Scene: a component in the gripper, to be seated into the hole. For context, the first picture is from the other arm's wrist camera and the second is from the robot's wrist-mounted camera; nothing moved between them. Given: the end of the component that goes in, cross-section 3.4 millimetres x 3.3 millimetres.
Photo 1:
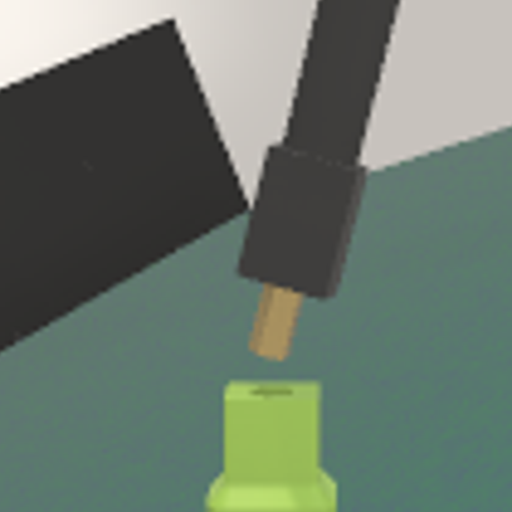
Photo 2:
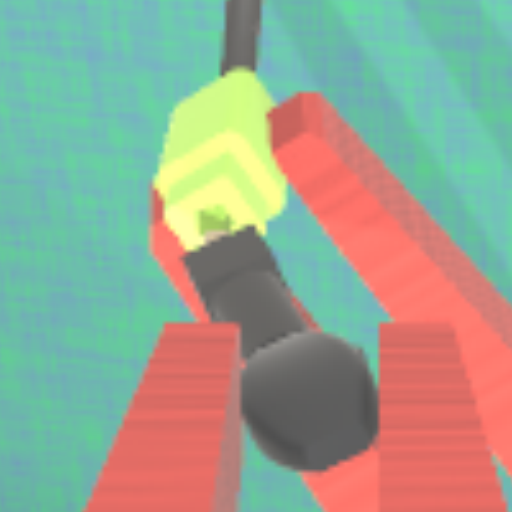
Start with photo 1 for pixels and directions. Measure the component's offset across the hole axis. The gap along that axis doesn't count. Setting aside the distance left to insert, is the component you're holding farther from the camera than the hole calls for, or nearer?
Nearer
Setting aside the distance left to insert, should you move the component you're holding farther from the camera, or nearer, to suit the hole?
Farther
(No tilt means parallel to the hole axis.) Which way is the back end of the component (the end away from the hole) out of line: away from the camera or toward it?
Toward it
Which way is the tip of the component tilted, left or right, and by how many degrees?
Left, 14 degrees
